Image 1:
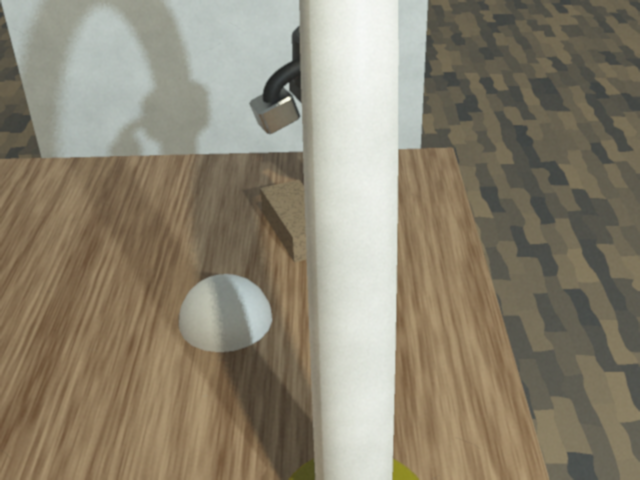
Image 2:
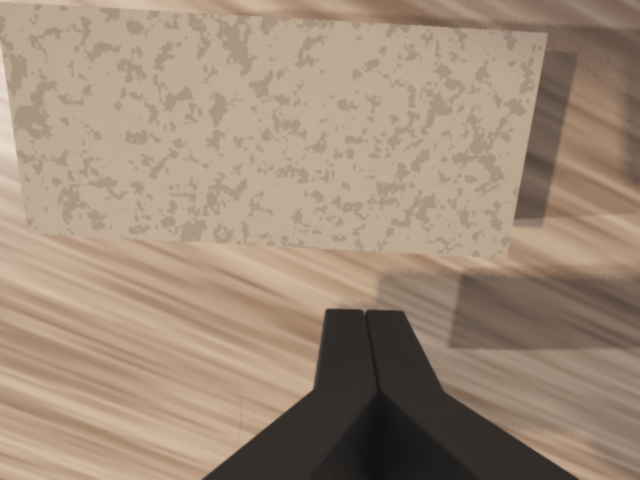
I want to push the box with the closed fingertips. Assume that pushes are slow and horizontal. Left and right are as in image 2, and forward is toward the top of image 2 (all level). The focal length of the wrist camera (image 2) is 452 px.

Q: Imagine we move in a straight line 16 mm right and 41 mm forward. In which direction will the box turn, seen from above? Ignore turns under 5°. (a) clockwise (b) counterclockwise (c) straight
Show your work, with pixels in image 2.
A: The push goes from (361, 355) to (452, 166).
In image 2, it goes mostly up.
The center of mass is at (277, 134).
The push's line passes right of the center of mass.
Pushing up, right of the center of mass, turns it counterclockwise.
Answer: b

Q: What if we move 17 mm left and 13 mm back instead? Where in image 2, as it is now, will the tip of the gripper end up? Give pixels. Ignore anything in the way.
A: (286, 405)
